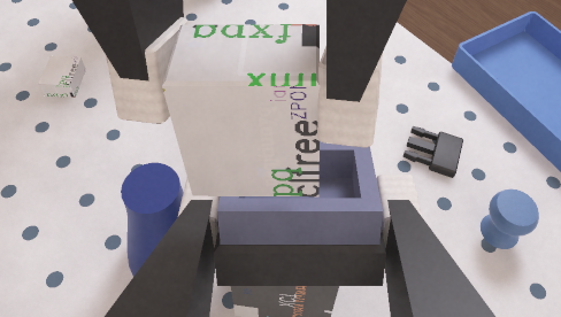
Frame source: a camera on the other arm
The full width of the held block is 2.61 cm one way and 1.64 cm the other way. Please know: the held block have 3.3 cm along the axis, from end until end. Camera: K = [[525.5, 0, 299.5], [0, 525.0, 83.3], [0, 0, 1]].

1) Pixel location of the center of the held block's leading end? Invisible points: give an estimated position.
(258, 166)
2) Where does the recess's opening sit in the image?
(300, 172)
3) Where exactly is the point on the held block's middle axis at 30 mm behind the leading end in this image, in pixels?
(246, 62)
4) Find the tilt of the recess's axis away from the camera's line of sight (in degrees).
52°
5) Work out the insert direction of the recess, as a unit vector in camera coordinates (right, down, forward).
[0.00, 0.88, 0.48]
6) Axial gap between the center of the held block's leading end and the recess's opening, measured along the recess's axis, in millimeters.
12.5 mm
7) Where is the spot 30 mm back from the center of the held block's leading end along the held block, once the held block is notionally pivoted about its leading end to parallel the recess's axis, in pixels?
(252, 39)
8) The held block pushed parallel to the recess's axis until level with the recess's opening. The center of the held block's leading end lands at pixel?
(260, 210)
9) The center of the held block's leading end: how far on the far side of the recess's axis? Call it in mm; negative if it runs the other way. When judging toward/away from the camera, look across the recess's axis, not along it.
-13.3
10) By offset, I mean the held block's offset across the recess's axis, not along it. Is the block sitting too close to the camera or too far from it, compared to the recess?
Too close
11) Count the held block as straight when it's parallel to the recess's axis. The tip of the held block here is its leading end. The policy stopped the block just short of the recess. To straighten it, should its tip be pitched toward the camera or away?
Its tip should be pitched toward the camera.
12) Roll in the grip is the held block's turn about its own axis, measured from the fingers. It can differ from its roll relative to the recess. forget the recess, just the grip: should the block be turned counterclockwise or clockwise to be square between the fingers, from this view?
clockwise
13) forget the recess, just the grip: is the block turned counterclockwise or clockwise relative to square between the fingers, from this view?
counterclockwise
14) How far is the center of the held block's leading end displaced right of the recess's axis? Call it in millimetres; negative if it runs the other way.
-9.6
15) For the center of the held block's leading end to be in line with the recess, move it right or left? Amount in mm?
Right, 9.6 mm
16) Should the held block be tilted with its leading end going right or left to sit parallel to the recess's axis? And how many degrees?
Left, 2°
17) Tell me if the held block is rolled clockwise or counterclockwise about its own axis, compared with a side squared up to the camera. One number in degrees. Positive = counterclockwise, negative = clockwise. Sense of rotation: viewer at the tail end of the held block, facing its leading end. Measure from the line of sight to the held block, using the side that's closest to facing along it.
-10
